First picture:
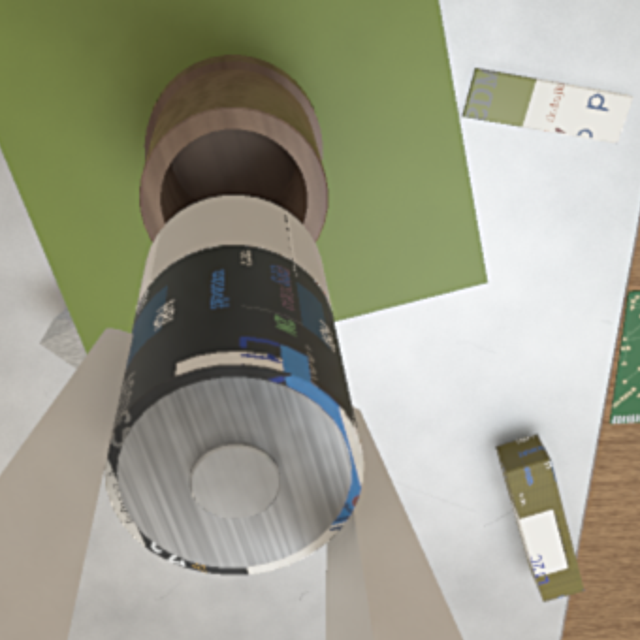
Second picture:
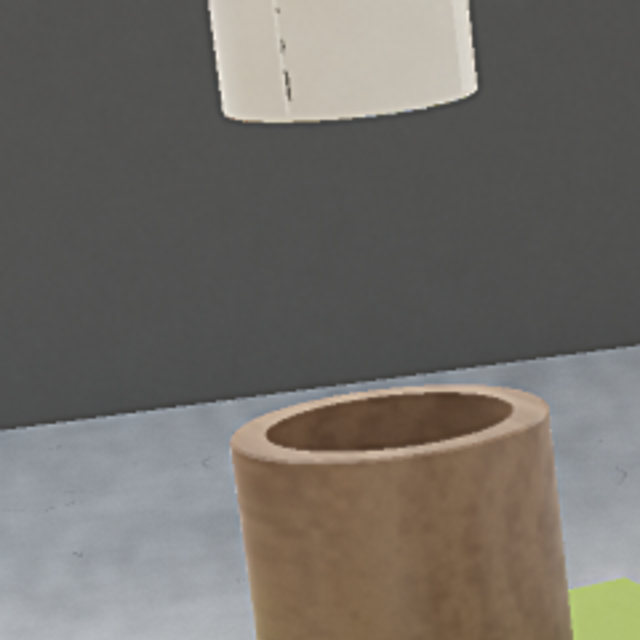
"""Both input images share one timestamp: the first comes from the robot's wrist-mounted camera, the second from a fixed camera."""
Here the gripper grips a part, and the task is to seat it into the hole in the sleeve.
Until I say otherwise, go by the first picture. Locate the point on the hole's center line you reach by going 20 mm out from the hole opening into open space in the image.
x=234, y=234

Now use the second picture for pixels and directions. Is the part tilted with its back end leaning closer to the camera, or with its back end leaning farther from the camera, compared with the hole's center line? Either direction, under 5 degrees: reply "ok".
ok

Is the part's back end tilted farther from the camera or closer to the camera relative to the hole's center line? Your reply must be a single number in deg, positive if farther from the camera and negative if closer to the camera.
0

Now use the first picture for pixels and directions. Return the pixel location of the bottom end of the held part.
x=234, y=279

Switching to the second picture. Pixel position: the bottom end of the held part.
x=351, y=102

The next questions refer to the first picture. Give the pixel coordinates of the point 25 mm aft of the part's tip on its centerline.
x=234, y=343

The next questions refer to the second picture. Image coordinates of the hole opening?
x=389, y=421

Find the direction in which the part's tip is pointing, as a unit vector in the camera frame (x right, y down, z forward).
[0.08, 0.94, 0.33]

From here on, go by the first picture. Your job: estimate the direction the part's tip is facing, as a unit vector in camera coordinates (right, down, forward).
[-0.05, -0.46, 0.89]

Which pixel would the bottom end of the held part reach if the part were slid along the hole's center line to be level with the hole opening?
x=234, y=201

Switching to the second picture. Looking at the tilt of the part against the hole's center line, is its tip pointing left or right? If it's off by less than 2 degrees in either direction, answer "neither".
neither

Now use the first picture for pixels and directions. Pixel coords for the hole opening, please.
x=234, y=201

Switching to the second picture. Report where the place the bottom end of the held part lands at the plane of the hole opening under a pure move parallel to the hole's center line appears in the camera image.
x=389, y=421

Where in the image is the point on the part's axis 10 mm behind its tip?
x=341, y=24
